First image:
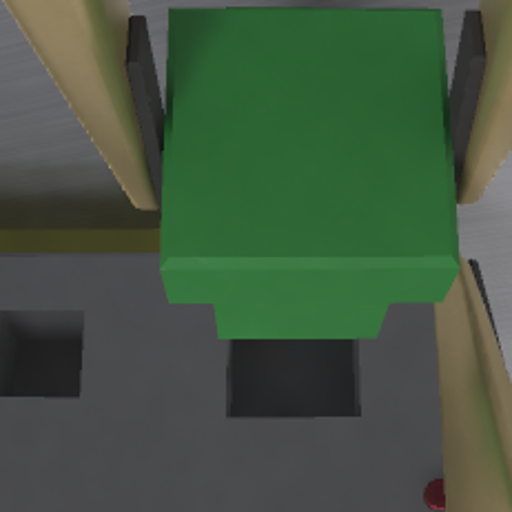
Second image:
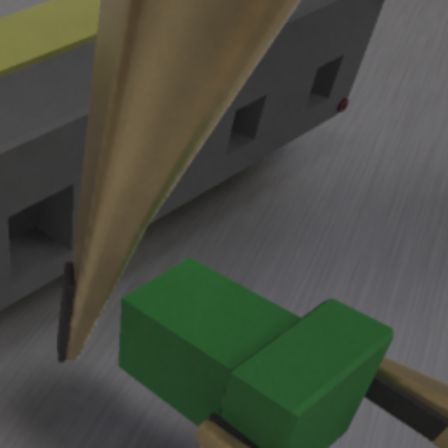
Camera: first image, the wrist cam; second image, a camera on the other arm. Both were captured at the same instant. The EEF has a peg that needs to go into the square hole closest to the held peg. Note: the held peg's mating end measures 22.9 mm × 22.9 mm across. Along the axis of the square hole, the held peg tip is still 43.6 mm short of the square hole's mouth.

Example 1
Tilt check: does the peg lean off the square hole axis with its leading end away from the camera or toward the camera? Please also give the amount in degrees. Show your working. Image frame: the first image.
If it were straight, the peg would be seen about 22° from end-on
It's seen about 18° from end-on
Its tail end leans 22 - 18 = 4° toward the camera, so its leading end points away from the camera
Answer: Away, 4°

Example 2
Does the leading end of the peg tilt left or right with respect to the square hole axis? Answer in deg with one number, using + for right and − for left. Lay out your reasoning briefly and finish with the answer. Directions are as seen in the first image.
Leading end at (296, 263)
30 mm back along its center line: (303, 187)
If it were straight, that would be at (298, 172)
The difference has a component of 5.6 px right
At about 8.04 px/mm, that's 5.6 / 8.04 = 0.7 mm
Its tail end leans asin(0.7 / 30) = 1° that way, so its leading end points left
Answer: -1
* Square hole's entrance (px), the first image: (293, 353)
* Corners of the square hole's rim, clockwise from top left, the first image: (227, 292), (357, 291), (361, 416), (226, 417)
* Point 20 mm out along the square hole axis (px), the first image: (293, 316)
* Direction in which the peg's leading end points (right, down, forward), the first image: [-0.02, 0.36, 0.93]
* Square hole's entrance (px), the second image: (42, 235)
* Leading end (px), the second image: (152, 313)
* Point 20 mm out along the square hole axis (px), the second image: (89, 268)
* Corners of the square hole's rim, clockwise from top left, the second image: (7, 217), (73, 183), (71, 251), (12, 285)
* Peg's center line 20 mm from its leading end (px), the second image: (216, 354)
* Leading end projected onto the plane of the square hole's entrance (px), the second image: (41, 235)
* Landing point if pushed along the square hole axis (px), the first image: (295, 354)
